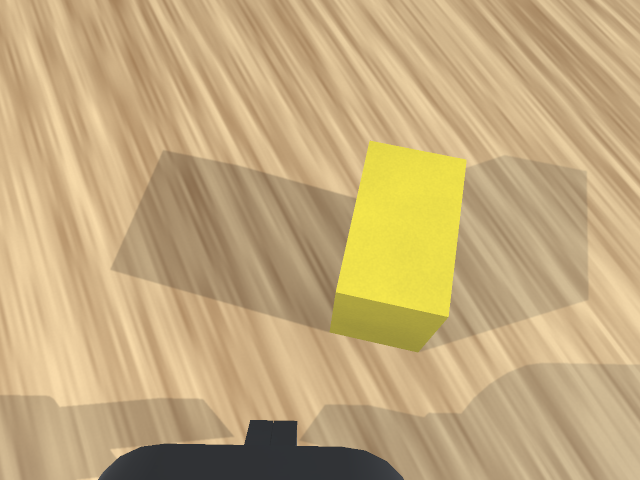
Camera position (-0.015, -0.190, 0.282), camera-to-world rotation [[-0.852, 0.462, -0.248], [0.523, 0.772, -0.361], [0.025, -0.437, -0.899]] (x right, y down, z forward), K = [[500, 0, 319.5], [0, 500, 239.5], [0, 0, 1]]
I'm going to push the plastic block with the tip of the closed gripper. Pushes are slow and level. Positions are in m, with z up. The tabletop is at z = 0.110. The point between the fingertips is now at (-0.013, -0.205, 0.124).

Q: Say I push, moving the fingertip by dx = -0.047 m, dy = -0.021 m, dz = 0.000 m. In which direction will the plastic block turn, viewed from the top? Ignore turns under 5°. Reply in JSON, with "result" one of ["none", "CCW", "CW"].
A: {"result": "none"}

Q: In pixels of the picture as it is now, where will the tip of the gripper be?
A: (364, 300)

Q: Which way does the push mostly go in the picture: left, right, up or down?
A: up
